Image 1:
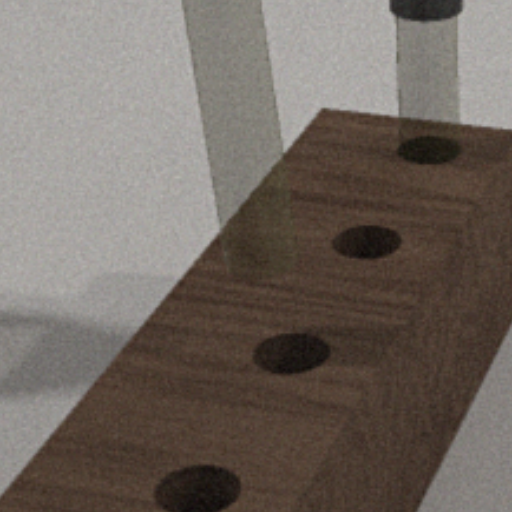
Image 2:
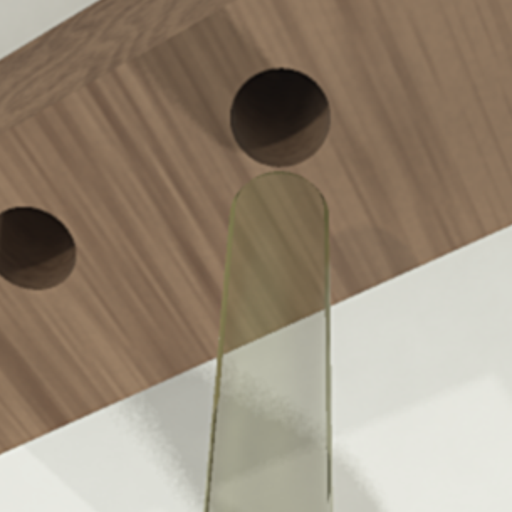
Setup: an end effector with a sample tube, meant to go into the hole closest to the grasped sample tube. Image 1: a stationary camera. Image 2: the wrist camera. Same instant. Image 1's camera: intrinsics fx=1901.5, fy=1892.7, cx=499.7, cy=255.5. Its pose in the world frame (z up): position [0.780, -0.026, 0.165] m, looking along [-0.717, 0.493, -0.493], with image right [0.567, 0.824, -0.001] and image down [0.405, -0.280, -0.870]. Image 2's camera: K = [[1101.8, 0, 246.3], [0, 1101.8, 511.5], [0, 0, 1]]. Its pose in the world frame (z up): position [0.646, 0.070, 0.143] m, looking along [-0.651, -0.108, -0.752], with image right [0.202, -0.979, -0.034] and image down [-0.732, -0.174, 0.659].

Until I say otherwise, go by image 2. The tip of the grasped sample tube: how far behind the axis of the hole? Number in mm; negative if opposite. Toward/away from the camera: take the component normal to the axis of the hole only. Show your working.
Image 2: tip at (279, 210), hole at (280, 119)
Image 1: tip at (263, 266), hole at (291, 353)
Let g be the gap along the axis, d the offset away from image 2's camera, and s the offset to the right in image 2
s ≈ 0.2 mm
In image 2 it looks 7.6 mm out along the axis: 0.37 g + 0.93 d = 7.6
In image 1 it looks 10.5 mm out along the axis: 0.85 g + 0.42 d - 0.33 s = 10.5
Solving: g = 10.4 mm, d = 4.0 mm
Answer: 4.0
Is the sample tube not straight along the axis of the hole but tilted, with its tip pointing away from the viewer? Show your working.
If it were straight, the sample tube would be seen about 26° from end-on
It's seen about 34° from end-on
Its back end leans 34 - 26 = 8° away from the viewer, so its tip points toward the viewer
Answer: no
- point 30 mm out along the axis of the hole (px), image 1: (276, 127)
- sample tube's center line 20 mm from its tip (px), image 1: (238, 107)
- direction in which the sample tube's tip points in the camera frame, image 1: [0.09, 0.91, 0.40]
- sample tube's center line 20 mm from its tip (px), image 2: (273, 363)
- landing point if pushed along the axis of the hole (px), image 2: (280, 160)
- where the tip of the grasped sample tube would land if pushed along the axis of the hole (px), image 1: (269, 341)
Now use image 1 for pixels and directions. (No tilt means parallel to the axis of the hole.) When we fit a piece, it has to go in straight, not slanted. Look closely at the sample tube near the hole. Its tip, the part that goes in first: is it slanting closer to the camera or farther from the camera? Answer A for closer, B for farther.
A
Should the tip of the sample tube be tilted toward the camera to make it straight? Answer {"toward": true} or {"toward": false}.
{"toward": false}
